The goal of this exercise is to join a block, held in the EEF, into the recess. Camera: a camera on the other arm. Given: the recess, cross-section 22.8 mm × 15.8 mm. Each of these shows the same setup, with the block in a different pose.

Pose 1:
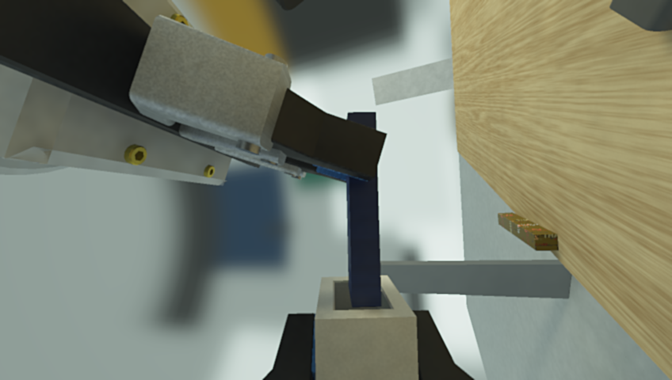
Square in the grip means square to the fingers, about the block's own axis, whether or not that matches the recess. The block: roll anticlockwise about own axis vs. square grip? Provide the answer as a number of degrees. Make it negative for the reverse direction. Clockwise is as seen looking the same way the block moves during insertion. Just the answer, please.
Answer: 0.0
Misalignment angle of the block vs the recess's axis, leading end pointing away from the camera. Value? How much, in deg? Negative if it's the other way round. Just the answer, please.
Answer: 0.0
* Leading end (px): (363, 296)
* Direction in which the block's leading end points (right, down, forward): [0.02, 1.00, -0.04]

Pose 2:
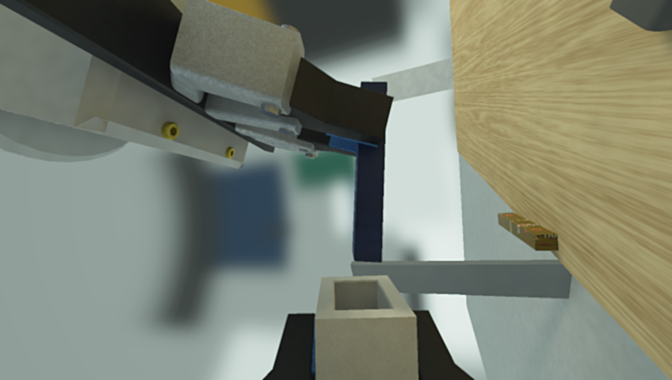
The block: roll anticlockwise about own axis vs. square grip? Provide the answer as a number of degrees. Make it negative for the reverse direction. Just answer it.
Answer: -0.1
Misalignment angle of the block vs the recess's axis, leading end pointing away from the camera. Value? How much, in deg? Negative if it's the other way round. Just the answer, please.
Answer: -2.0
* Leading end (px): (365, 256)
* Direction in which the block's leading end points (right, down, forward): [-0.04, 1.00, -0.07]

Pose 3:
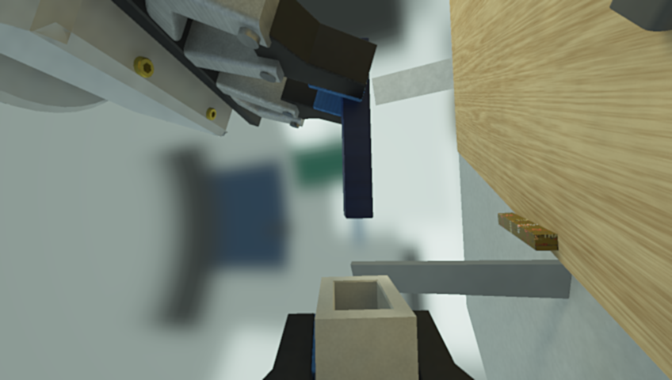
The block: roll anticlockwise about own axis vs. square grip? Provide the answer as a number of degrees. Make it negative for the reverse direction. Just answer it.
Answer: 0.0
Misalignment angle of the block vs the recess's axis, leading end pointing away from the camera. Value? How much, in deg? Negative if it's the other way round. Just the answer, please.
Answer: 0.0
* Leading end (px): (357, 216)
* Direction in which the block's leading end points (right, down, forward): [0.02, 1.00, -0.04]

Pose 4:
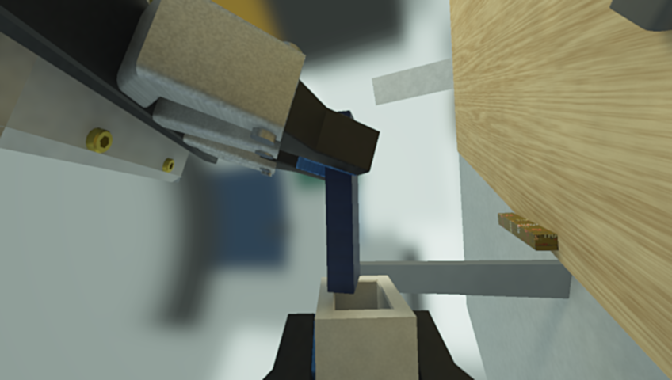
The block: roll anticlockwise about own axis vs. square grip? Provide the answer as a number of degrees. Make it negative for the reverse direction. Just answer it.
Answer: -28.4
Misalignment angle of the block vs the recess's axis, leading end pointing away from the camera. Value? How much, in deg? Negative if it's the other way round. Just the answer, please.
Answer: 2.1
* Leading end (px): (345, 283)
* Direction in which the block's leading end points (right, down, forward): [0.02, 1.00, 0.00]
